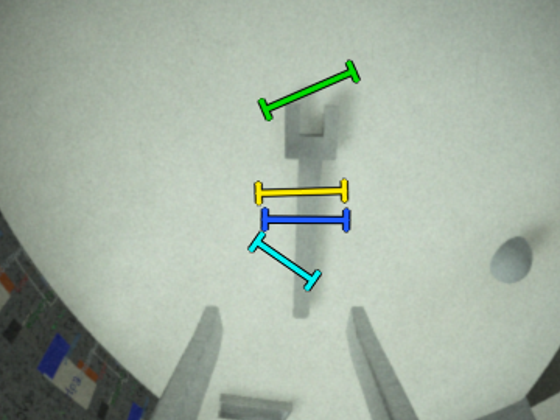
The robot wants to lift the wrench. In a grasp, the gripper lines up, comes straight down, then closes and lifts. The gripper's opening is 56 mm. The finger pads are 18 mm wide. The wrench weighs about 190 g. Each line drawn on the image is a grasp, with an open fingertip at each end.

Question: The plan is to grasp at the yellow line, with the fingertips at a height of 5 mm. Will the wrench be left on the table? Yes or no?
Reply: No
